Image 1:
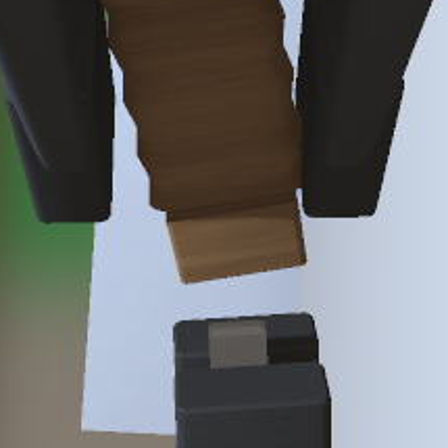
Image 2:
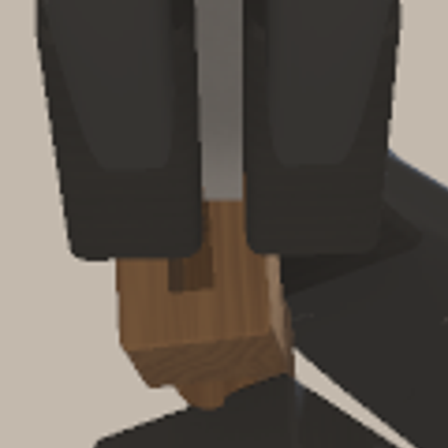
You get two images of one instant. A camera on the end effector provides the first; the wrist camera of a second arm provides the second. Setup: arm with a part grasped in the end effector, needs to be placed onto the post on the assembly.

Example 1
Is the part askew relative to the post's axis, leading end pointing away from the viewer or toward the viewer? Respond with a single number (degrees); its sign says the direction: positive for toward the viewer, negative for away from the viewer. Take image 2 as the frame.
7.9
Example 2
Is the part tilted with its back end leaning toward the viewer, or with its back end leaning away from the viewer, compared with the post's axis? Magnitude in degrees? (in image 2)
7.9 degrees away
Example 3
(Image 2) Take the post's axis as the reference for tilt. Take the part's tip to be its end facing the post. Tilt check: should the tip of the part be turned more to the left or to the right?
right
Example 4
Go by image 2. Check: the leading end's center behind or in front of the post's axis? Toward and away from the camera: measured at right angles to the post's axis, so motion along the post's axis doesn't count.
in front
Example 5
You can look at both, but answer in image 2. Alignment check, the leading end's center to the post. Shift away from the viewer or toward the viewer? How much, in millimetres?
1 mm away
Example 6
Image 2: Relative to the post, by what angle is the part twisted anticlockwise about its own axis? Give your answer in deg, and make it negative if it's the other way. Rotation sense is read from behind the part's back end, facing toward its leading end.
-1.9
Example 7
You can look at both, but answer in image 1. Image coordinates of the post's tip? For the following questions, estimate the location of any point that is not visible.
[236, 324]
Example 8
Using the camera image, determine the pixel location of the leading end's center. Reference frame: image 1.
[242, 248]
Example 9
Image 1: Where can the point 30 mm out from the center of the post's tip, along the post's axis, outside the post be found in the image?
[228, 124]
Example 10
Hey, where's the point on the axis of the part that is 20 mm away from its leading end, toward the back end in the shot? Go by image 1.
[216, 125]
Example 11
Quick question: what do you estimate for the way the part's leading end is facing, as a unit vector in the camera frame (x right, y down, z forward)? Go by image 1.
[0.15, 0.83, 0.54]
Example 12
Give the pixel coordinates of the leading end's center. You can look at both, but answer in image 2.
[188, 241]
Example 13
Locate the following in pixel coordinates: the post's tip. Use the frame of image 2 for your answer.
[222, 160]
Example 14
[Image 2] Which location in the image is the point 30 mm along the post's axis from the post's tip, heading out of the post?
[226, 335]
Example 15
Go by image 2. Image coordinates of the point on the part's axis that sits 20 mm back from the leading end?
[225, 320]
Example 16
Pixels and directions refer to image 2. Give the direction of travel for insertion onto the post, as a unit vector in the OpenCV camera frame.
[0.04, -0.52, -0.85]
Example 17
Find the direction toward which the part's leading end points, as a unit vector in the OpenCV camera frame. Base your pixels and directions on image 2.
[-0.10, -0.39, -0.92]
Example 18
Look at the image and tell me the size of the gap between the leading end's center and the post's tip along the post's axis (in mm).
10
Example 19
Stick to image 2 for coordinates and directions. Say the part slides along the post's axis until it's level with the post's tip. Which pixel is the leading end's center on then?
[185, 175]
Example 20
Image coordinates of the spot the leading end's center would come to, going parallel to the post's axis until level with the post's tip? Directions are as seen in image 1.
[244, 312]
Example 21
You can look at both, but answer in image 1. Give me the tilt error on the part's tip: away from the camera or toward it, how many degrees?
Away from the camera, 8.5°
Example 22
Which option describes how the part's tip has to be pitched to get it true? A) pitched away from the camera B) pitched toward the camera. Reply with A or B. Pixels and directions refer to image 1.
B
